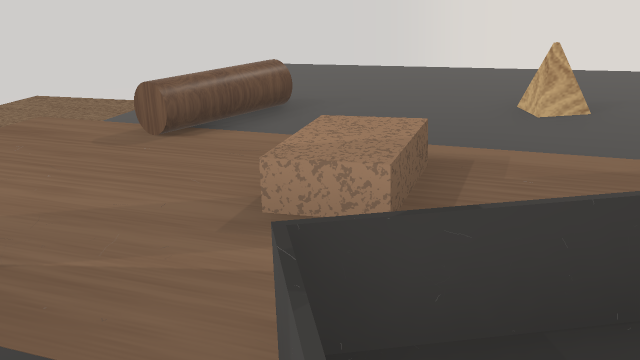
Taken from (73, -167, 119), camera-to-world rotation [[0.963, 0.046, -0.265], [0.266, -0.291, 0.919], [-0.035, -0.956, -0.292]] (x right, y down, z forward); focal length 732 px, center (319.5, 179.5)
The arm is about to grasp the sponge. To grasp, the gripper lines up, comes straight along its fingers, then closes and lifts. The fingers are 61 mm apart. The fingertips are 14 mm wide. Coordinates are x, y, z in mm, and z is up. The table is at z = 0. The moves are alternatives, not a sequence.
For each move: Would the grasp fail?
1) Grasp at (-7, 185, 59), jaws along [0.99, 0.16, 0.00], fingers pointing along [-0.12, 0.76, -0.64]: Yes
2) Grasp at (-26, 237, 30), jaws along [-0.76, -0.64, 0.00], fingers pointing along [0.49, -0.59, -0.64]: Yes
